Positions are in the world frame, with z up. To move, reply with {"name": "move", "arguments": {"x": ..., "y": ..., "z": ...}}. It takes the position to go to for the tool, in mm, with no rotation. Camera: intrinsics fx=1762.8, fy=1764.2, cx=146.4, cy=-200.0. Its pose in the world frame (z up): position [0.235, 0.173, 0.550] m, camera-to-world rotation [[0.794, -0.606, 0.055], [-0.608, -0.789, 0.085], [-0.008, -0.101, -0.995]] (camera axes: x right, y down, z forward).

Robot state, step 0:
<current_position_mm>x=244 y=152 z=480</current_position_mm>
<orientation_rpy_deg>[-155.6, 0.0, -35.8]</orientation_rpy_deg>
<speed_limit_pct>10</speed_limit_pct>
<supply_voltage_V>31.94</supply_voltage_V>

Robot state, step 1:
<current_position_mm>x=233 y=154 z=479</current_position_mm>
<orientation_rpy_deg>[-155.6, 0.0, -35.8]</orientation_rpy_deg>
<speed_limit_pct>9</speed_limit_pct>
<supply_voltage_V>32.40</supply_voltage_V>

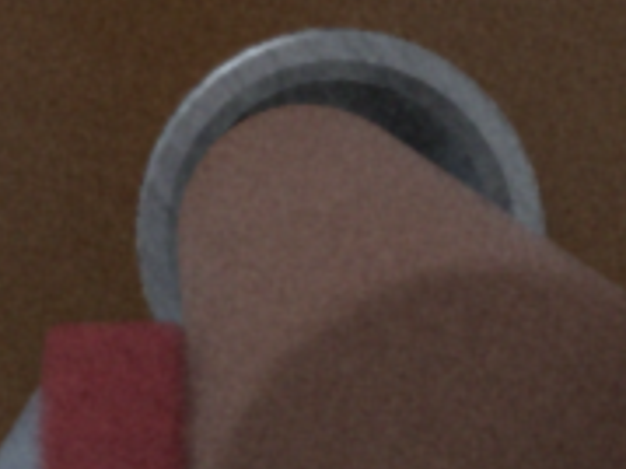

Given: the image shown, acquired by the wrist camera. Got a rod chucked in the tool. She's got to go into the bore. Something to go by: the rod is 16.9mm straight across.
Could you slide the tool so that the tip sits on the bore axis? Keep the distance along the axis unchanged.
{"name": "move", "arguments": {"x": 235, "y": 152, "z": 479}}
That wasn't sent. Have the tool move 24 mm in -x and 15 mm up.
{"name": "move", "arguments": {"x": 209, "y": 154, "z": 494}}
